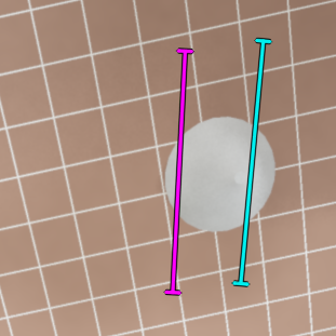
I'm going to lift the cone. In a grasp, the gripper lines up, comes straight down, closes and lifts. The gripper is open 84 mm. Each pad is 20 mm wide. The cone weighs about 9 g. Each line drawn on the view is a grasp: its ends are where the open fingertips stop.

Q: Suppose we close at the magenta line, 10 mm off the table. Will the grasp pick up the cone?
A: No.
